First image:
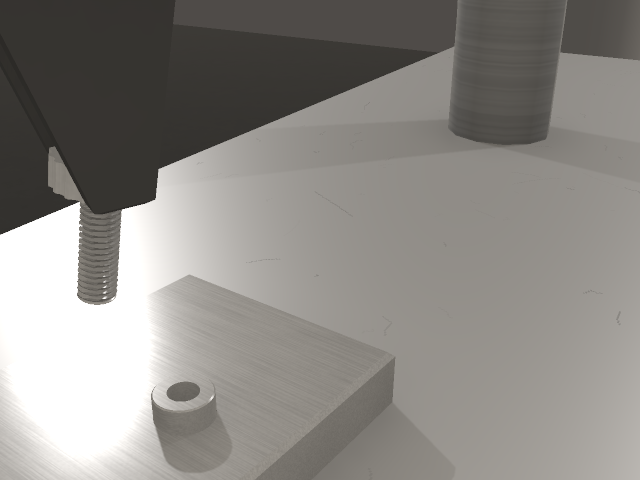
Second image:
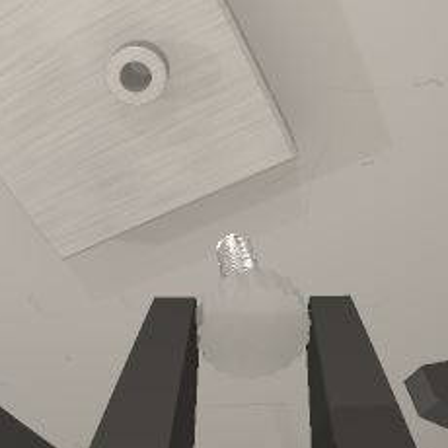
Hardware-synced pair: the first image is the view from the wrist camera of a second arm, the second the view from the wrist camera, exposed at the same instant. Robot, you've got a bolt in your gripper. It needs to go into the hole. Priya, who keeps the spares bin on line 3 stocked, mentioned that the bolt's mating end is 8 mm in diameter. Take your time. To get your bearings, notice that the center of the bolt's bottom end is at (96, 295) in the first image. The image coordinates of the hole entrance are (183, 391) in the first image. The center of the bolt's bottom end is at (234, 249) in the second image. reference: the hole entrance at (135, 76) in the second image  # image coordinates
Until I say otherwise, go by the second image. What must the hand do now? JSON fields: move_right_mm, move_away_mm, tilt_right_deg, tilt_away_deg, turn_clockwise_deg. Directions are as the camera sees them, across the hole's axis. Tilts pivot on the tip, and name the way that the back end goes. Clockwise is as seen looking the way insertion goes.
{"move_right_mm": -30.2, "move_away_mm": -18.1, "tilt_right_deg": -3, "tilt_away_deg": 9, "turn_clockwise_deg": 0}
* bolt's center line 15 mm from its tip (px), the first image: (100, 229)
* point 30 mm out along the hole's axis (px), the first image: (175, 295)
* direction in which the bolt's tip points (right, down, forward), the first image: [-0.17, 0.89, 0.42]
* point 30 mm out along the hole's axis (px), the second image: (116, 115)
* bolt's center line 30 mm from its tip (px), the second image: (255, 334)
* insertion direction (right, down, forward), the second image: [-0.02, -0.53, 0.85]
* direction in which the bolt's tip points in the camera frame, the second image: [-0.11, -0.41, 0.91]
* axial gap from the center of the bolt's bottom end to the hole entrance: 49 mm
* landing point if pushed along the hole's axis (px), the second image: (230, 152)
